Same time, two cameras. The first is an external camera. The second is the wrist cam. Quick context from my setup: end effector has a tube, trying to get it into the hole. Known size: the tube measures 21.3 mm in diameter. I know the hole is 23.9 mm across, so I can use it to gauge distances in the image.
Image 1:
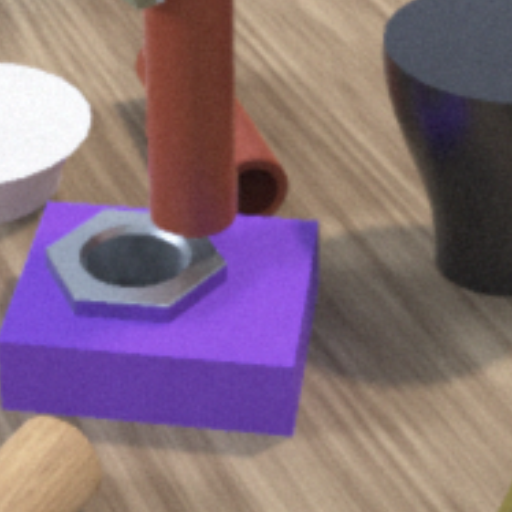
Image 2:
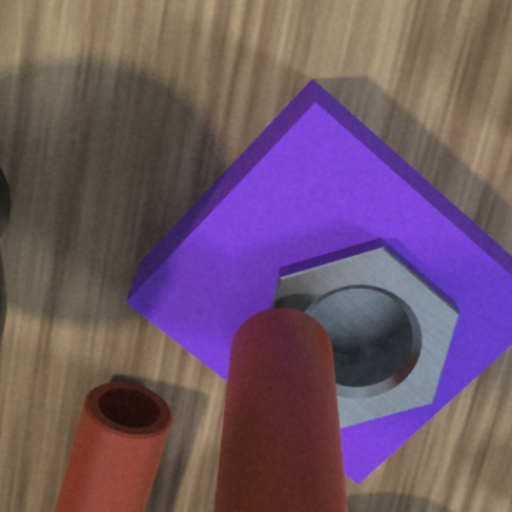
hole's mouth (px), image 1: (135, 255)
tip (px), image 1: (193, 213)
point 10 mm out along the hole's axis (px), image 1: (133, 220)
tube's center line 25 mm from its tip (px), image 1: (191, 126)
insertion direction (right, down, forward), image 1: [0.06, 0.89, 0.45]
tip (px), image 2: (281, 353)
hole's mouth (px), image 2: (358, 342)
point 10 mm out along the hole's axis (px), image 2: (362, 367)
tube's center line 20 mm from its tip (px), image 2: (281, 409)
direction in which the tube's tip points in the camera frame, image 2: [0.00, -0.29, 0.96]
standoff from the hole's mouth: 6.4 mm
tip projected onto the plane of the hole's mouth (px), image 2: (281, 338)
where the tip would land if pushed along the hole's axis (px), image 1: (193, 235)
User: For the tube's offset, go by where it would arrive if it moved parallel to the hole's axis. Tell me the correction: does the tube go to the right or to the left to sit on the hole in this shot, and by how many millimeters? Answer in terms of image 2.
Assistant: To the right, 16.3 millimeters
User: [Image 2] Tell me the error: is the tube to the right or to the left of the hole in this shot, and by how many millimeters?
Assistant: To the left, 16.3 millimeters
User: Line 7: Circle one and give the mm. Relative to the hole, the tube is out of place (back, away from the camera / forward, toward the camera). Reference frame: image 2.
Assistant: Forward, toward the camera, 2.4 mm
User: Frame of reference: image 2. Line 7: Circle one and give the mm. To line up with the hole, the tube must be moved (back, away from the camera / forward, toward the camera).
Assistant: Back, away from the camera, 2.4 mm
